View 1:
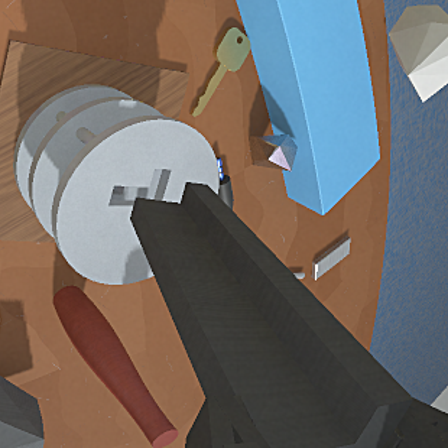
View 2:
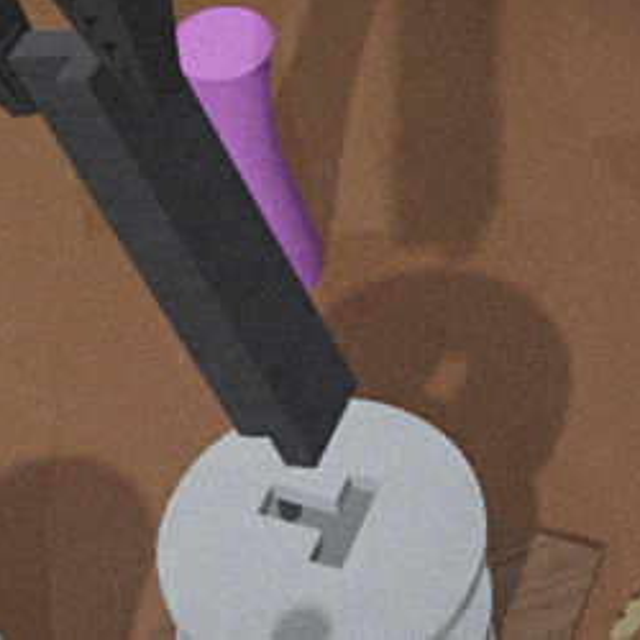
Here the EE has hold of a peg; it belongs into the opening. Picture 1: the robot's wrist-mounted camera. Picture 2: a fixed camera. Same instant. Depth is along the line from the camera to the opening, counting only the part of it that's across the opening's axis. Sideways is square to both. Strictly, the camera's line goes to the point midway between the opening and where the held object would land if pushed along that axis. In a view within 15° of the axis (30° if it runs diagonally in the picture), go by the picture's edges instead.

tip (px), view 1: (166, 212)
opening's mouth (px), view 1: (138, 196)
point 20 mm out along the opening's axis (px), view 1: (167, 221)
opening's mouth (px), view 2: (312, 511)
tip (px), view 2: (292, 423)
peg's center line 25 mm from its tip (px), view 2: (242, 339)
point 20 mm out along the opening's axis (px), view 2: (303, 455)
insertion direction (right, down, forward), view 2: [-0.02, 0.73, 0.68]
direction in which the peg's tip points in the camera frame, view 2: [0.29, 0.77, 0.56]
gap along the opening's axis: 23 mm
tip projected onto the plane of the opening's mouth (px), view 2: (303, 488)
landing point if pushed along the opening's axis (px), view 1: (131, 184)
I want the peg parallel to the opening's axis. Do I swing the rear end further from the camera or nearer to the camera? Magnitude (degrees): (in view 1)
further, 17°
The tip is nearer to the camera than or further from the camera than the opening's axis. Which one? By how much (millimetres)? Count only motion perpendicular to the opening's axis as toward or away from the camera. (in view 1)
nearer, 6 mm
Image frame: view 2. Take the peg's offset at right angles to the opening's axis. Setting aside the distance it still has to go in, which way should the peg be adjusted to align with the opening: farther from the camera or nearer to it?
Nearer
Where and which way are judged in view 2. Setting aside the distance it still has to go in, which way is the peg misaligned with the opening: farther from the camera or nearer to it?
Farther
